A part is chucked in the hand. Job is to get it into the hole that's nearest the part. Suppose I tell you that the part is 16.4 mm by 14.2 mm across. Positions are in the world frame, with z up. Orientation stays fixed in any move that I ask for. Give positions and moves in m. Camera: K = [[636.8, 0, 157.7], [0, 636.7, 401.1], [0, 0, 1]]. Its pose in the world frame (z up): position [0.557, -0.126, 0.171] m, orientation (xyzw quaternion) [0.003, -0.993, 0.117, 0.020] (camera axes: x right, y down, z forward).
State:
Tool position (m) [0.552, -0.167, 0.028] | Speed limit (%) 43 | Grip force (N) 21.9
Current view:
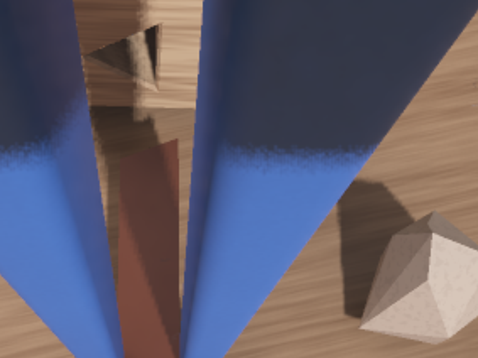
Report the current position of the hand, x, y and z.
[0.552, -0.167, 0.028]
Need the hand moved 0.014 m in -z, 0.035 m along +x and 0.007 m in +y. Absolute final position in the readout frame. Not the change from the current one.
[0.587, -0.160, 0.014]
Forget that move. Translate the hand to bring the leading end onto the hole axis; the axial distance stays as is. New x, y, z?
[0.558, -0.167, 0.033]
